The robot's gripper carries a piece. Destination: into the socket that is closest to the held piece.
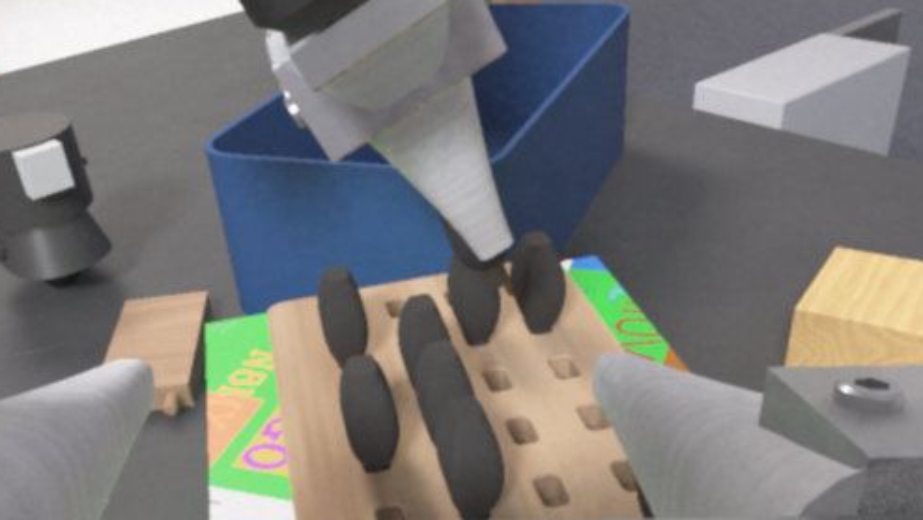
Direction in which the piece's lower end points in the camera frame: [0.36, 0.42, 0.84]
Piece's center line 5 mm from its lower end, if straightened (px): [495, 251]
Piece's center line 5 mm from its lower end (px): [489, 259]
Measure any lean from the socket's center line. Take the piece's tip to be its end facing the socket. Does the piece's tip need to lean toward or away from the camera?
It needs to lean toward the camera.
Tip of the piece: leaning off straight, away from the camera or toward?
Away
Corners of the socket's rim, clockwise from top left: [480, 370], [503, 366], [514, 387], [490, 392]
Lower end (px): [496, 272]
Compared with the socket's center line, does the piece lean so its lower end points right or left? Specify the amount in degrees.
Right, 14 deg
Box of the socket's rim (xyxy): [480, 366, 514, 392]
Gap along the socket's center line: 29.3 mm
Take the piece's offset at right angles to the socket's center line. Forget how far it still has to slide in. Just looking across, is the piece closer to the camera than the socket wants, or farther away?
closer
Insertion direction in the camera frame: [0.10, 0.80, 0.59]
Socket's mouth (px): [497, 379]
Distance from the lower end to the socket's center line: 2.9 mm
